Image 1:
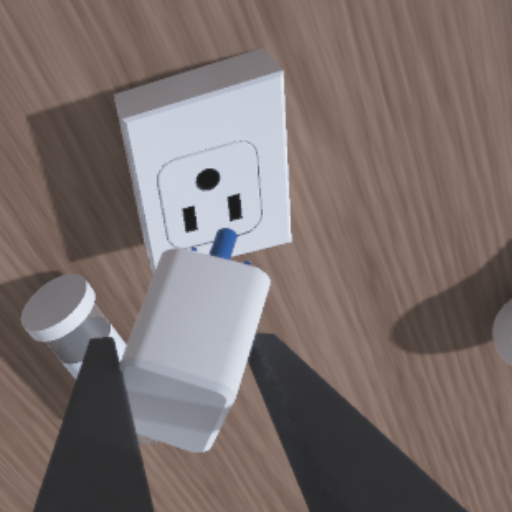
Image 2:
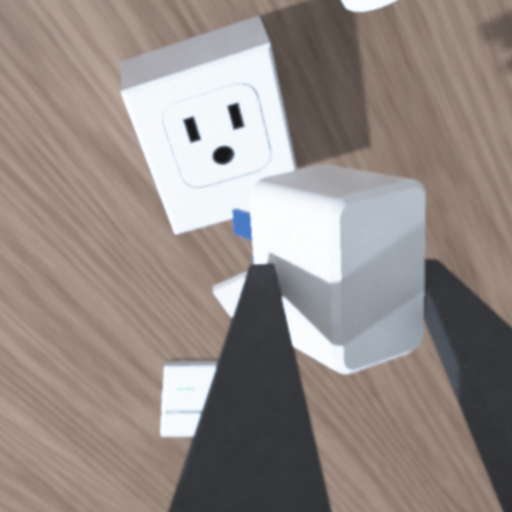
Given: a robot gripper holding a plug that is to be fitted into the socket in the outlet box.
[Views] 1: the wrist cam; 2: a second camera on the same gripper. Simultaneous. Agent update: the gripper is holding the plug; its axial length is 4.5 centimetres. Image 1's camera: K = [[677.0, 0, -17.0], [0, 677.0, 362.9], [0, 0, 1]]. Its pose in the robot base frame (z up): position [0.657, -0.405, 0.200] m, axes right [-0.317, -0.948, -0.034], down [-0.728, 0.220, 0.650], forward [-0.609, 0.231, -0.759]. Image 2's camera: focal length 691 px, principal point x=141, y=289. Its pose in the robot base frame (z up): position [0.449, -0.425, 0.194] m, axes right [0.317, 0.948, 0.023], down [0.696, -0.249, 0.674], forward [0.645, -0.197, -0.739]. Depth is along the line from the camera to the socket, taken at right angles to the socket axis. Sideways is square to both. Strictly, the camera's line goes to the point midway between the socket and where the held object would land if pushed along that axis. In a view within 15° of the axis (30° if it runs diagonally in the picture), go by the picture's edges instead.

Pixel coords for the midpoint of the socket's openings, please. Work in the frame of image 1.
x=210, y=198
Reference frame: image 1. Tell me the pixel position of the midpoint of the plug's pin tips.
x=222, y=248
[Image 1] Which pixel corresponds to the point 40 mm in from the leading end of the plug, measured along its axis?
x=173, y=392
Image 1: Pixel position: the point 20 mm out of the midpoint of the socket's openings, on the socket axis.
x=226, y=233
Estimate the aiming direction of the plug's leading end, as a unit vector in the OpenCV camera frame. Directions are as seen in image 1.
[0.40, -0.84, 0.37]
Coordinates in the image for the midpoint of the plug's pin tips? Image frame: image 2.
x=258, y=235
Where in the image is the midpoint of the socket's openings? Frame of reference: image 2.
x=218, y=138
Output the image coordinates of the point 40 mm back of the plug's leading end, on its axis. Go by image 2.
x=365, y=274
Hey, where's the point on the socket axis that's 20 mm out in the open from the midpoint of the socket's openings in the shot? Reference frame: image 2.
x=226, y=177
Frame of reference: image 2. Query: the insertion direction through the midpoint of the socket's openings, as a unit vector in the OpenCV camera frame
[-0.02, -0.67, 0.74]
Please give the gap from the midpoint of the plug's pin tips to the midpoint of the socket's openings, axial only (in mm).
37.6 mm
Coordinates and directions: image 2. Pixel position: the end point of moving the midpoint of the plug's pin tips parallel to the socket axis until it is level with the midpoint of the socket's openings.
x=239, y=155
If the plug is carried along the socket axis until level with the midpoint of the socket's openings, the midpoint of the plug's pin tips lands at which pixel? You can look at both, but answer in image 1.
x=191, y=178
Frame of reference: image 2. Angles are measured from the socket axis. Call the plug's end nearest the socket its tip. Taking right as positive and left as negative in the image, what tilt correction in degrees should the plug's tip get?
28°
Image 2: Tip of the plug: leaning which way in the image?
Left
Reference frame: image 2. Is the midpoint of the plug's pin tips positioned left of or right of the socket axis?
Right
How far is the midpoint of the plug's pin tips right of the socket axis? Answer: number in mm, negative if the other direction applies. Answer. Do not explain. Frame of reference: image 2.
4.7
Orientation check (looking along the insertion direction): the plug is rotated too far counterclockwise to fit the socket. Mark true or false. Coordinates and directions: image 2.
False
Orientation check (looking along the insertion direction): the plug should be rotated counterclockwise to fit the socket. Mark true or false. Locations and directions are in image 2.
True
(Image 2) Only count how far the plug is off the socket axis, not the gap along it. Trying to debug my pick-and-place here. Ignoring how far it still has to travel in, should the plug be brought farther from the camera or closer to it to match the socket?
Closer
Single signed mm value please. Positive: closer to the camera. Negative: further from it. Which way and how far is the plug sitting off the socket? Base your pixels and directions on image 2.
-7.3
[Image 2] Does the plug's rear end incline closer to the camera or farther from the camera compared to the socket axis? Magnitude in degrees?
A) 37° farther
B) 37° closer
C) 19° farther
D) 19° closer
D
